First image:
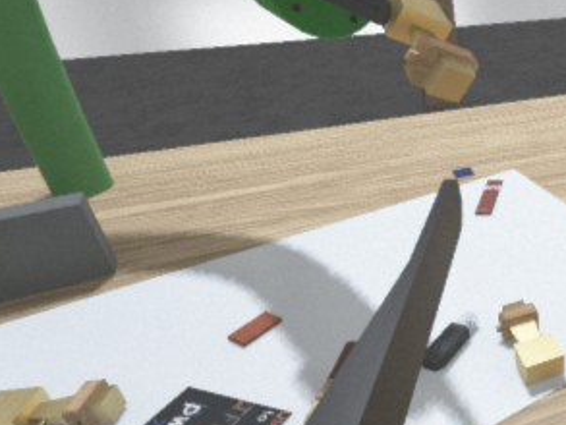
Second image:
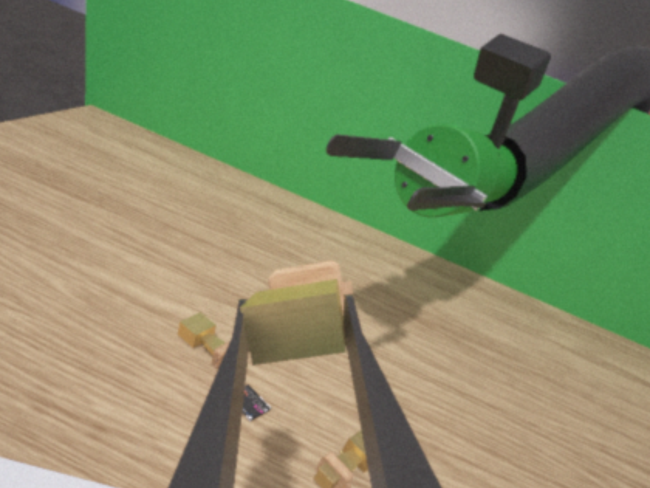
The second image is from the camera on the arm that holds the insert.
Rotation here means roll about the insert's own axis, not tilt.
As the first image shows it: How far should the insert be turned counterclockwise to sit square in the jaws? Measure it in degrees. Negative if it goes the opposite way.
8.4
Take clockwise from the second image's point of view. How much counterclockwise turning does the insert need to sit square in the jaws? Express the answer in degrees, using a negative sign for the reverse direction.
-8.4
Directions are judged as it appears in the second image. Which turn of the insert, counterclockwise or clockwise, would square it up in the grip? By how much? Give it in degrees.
Clockwise, 8.4°
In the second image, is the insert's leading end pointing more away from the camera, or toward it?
Away
